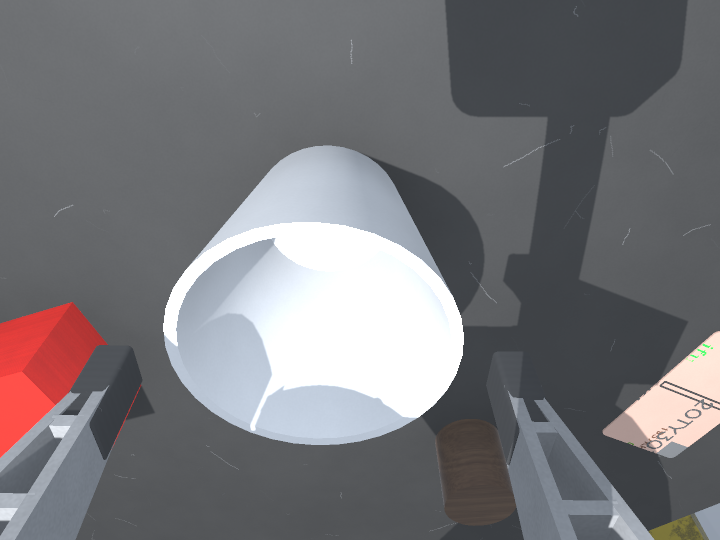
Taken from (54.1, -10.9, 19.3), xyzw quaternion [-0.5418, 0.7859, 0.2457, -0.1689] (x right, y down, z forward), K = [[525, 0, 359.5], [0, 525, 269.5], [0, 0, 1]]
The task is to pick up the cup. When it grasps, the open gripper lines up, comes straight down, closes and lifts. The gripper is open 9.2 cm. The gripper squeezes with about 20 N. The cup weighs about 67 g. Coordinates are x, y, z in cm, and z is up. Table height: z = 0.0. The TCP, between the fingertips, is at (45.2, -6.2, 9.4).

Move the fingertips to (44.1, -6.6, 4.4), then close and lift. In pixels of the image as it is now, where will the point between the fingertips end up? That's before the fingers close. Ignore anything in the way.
(348, 282)

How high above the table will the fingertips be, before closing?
4.4 cm

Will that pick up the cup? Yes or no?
No

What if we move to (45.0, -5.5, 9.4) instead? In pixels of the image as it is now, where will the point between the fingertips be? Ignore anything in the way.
(294, 378)

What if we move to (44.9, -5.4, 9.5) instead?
(292, 384)

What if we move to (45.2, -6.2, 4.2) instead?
(325, 257)

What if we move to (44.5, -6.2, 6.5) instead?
(329, 315)

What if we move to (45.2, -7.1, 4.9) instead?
(348, 260)

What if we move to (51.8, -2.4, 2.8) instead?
(135, 104)

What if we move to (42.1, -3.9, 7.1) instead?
(292, 397)

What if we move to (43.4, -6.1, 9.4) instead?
(337, 409)
